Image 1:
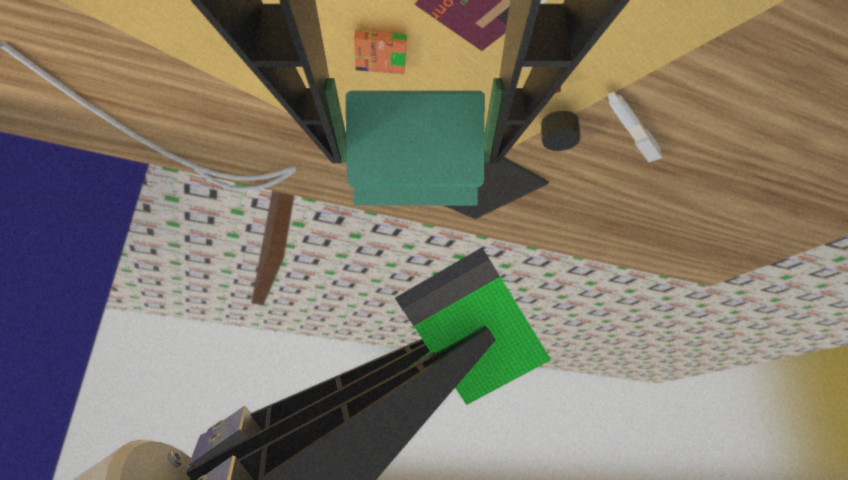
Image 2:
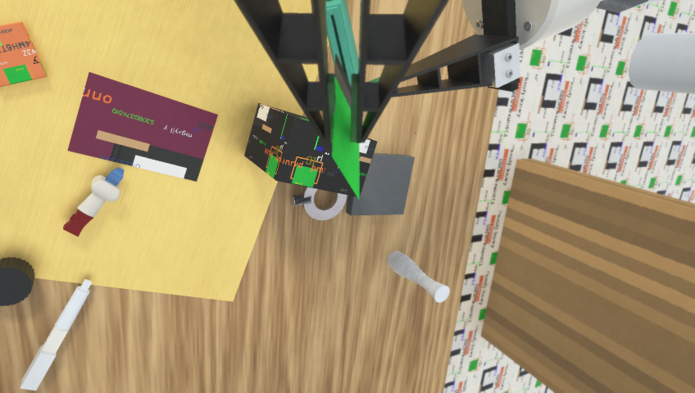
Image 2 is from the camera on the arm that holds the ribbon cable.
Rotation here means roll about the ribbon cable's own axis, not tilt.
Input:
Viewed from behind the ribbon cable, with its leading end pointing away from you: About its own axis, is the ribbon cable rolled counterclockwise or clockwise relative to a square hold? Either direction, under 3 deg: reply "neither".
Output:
counterclockwise

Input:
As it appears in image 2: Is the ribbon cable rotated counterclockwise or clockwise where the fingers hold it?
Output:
counterclockwise
